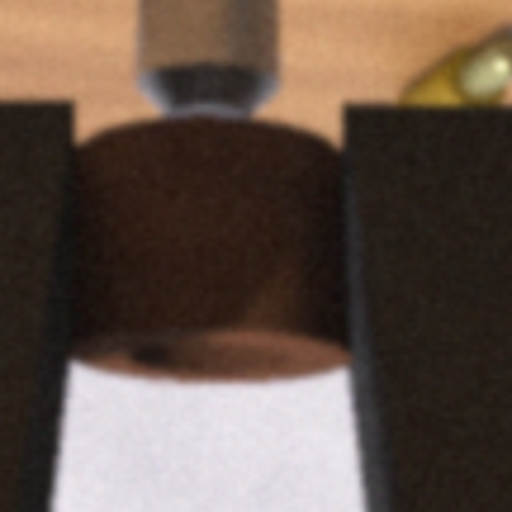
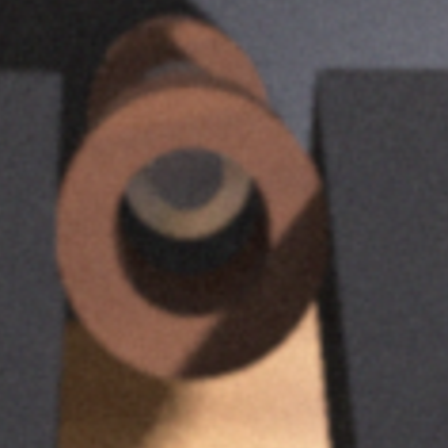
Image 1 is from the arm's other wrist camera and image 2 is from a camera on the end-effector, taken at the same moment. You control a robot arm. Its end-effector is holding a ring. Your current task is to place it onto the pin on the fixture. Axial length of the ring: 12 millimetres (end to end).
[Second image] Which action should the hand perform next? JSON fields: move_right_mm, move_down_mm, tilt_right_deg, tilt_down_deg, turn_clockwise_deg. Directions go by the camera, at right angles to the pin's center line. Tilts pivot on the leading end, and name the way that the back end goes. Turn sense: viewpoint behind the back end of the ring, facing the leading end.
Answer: {"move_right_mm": 0.0, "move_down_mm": -1.3, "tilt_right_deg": 0, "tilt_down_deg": 0, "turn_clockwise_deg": 0}
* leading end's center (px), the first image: (208, 153)
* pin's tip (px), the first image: (208, 117)
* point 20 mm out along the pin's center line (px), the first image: (207, 465)
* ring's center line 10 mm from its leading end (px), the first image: (208, 325)
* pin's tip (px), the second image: (187, 172)
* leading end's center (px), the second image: (187, 199)
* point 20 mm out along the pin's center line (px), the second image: (195, 224)
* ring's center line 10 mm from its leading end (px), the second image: (191, 226)
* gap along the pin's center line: 2.6 mm
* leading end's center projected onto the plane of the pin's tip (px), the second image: (186, 192)
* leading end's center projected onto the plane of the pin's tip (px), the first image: (208, 110)
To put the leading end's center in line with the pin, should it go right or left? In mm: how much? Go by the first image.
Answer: 0.0 mm
